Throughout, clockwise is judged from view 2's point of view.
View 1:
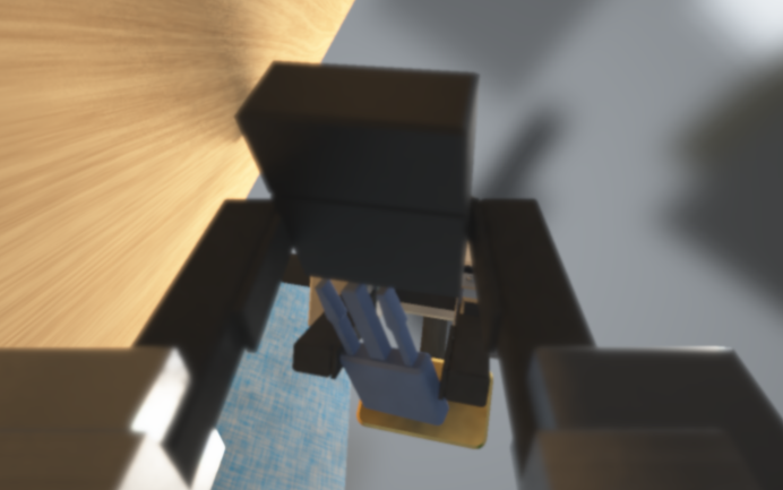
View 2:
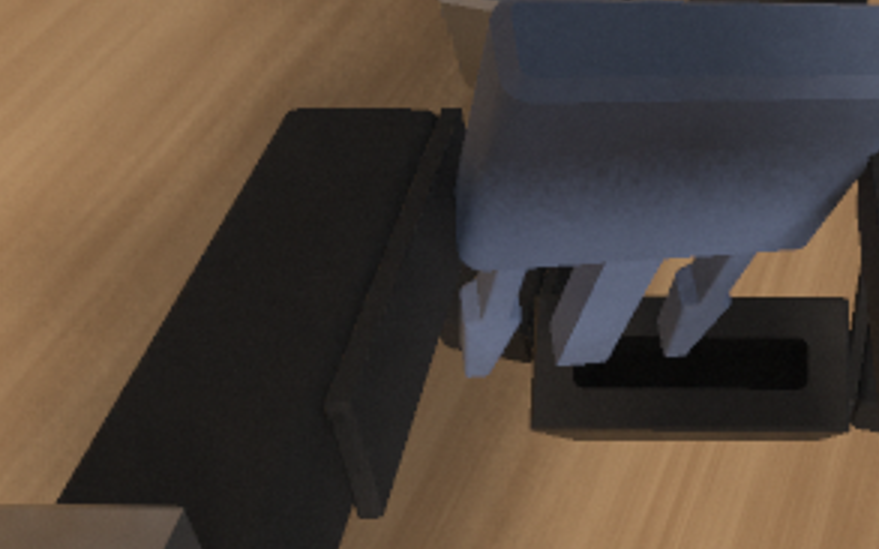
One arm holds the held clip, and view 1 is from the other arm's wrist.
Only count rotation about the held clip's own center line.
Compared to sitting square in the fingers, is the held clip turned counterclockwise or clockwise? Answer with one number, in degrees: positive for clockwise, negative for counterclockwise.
-13.3
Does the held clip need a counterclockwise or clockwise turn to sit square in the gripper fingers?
Clockwise
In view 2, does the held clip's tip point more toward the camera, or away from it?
Away
